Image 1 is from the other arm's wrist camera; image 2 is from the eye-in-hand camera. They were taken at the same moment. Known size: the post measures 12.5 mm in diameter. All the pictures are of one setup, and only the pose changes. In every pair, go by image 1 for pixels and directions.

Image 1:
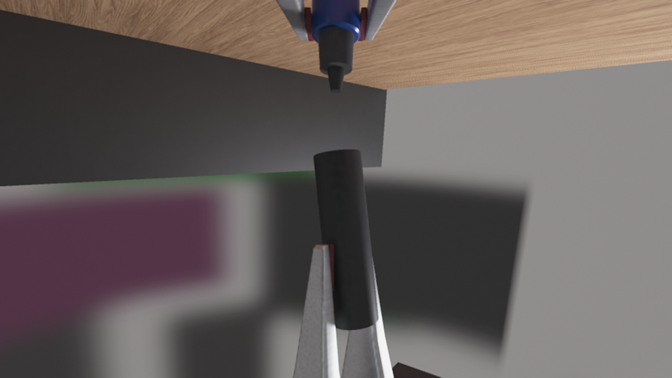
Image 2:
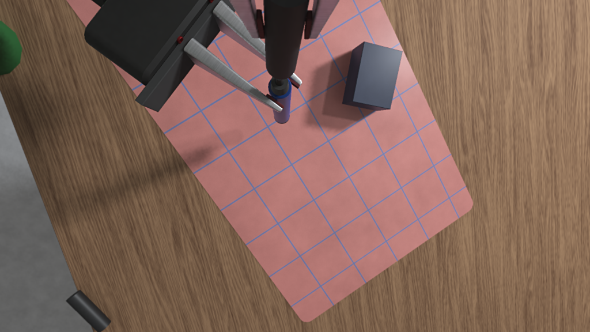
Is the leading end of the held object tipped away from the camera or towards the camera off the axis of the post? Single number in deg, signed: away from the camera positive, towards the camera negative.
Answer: 0
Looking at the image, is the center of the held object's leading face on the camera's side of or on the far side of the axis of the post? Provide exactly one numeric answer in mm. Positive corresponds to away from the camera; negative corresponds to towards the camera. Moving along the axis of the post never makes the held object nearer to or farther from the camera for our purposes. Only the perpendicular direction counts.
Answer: 1.5
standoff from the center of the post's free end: 21.3 mm

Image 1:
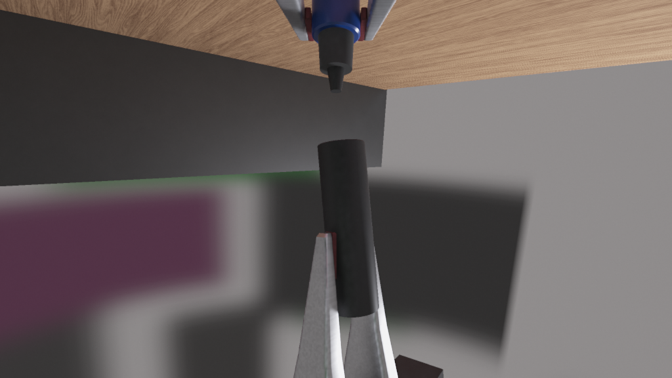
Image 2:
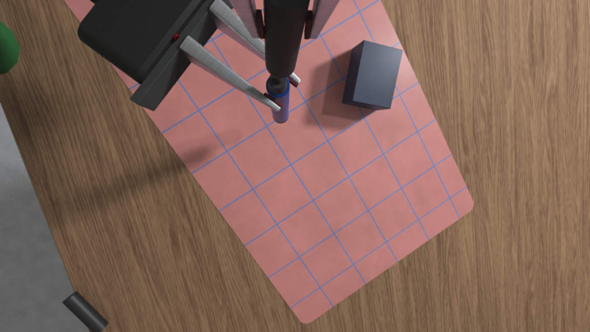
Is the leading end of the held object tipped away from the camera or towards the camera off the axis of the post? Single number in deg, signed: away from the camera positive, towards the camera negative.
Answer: -1
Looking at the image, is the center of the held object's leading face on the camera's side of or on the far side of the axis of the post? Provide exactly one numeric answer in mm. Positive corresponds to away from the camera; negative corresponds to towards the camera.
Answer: 1.8
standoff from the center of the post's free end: 17.7 mm

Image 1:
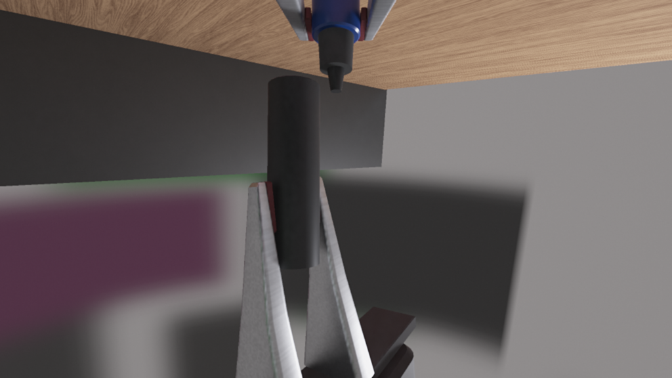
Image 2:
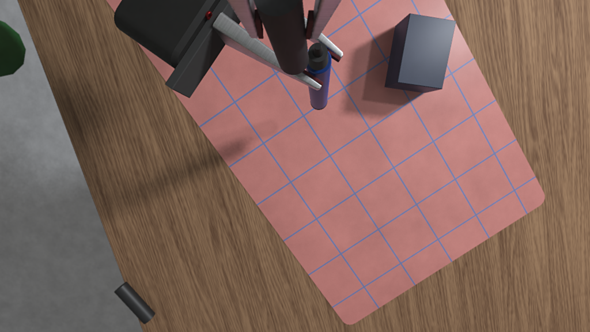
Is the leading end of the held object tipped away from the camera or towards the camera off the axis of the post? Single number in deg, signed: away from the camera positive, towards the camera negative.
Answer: 0
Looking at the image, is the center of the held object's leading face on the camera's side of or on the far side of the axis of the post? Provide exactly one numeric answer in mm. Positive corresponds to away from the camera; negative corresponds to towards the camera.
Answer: -5.6
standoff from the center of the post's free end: 0.4 mm

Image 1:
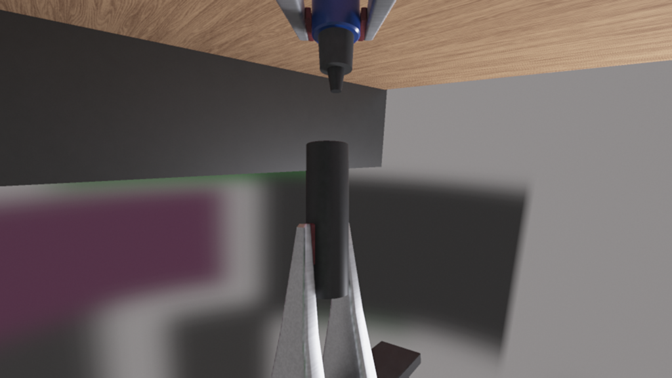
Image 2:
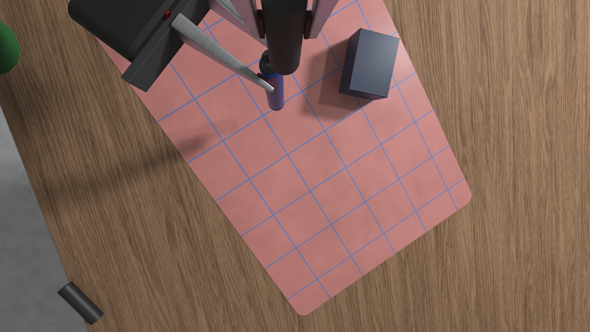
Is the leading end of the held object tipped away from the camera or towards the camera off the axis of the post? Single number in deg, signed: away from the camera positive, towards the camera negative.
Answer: 0
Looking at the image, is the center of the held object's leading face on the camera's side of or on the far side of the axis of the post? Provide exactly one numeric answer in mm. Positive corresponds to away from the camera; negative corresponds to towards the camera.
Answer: 14.1
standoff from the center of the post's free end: 15.8 mm
